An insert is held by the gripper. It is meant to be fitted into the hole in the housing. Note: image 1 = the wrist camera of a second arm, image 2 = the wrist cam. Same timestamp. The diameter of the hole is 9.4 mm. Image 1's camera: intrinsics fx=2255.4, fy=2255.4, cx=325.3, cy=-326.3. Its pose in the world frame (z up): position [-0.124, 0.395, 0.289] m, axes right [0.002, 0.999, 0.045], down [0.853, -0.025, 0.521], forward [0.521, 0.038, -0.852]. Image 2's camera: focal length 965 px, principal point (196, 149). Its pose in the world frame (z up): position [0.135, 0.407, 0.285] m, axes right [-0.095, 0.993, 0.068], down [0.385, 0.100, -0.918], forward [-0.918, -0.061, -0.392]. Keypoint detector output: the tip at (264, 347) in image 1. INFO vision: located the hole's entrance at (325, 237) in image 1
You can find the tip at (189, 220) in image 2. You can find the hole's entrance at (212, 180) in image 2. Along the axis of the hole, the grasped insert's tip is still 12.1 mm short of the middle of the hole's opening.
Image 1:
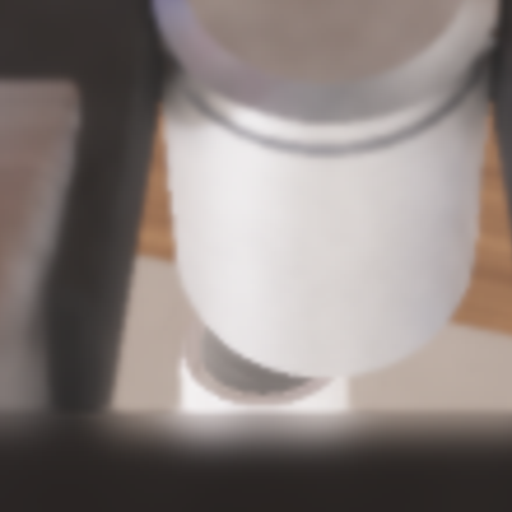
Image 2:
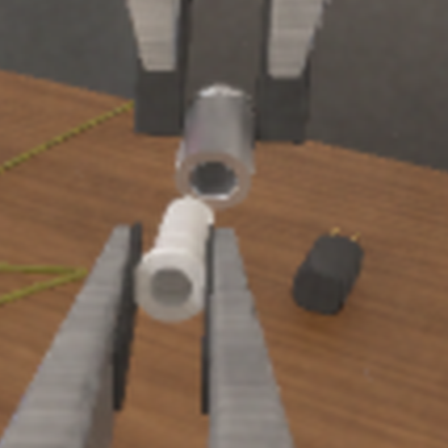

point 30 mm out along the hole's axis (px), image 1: (325, 487)
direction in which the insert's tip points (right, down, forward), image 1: [0.00, -0.90, -0.44]
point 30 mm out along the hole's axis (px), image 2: (197, 289)
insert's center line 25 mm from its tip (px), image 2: (173, 276)
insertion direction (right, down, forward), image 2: [0.10, -0.61, 0.79]
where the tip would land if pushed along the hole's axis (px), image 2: (195, 179)
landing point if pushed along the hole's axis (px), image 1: (259, 236)
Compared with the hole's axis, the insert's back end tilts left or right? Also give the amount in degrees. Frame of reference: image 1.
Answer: left, 1 degree
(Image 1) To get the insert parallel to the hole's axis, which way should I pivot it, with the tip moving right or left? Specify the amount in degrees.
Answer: left, 1 degree
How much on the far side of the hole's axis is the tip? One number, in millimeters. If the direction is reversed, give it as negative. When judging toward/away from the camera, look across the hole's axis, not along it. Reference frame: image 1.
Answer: 0.2
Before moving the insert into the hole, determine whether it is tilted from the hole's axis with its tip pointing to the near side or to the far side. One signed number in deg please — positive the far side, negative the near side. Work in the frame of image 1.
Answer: 20
